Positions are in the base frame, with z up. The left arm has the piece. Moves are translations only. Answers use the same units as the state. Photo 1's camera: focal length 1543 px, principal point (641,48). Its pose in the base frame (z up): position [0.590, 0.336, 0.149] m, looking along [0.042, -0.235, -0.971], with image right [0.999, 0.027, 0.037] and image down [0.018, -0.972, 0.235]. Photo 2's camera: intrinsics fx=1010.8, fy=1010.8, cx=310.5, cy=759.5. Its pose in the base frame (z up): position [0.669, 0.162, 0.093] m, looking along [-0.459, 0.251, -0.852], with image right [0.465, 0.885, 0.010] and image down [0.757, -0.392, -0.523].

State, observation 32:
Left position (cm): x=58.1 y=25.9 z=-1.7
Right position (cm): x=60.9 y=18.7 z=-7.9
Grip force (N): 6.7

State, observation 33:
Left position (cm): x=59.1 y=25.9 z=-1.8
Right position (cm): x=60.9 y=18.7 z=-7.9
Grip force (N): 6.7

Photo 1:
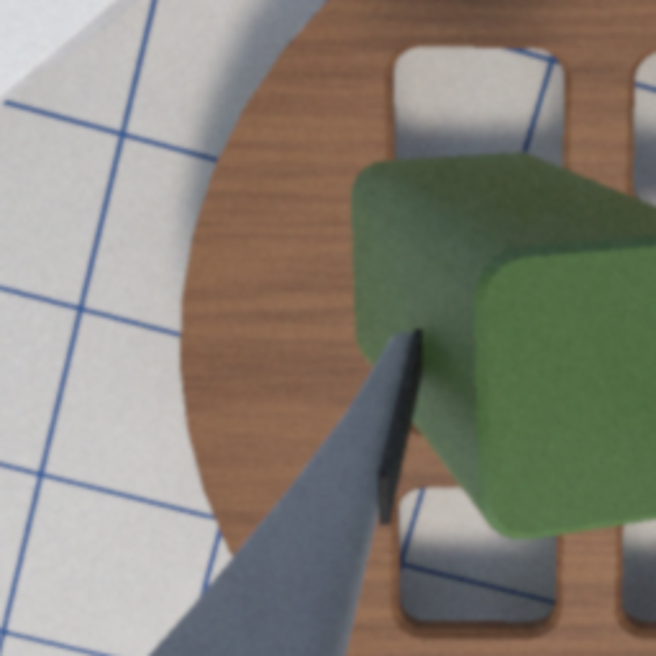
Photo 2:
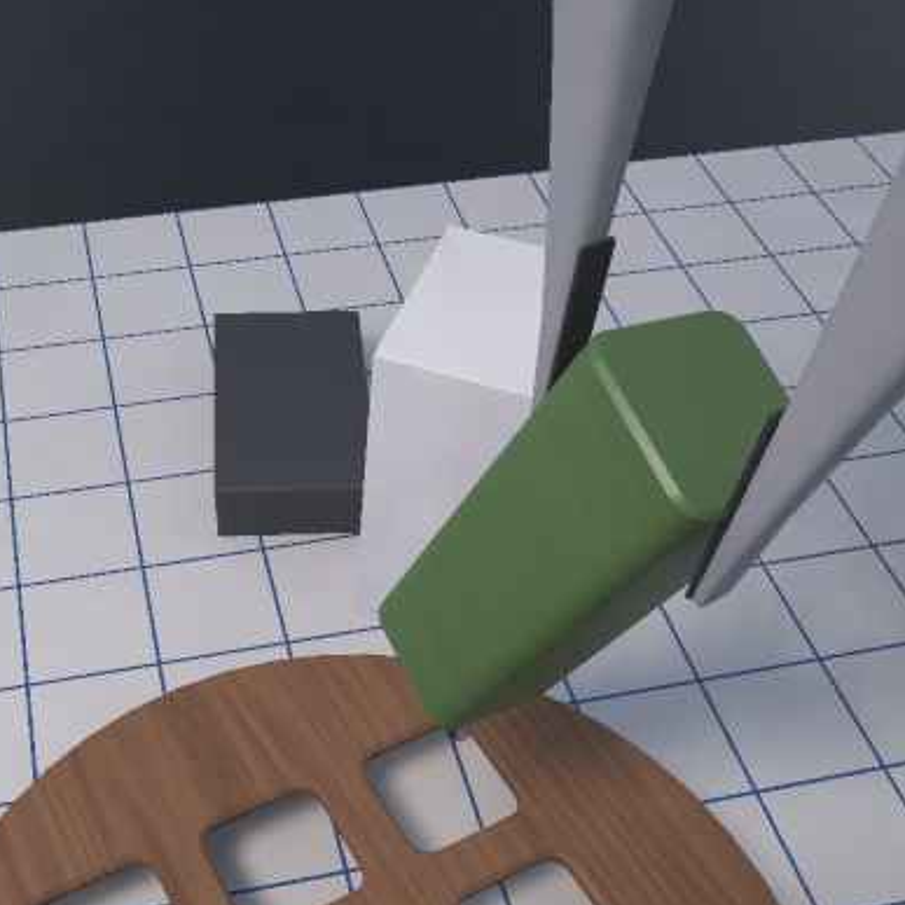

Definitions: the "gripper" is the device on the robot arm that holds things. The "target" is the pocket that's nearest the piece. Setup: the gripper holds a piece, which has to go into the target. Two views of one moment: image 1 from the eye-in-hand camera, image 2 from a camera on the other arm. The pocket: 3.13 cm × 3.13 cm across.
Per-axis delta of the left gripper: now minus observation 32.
x=1.0 y=0.0 z=-0.1

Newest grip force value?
6.7 N
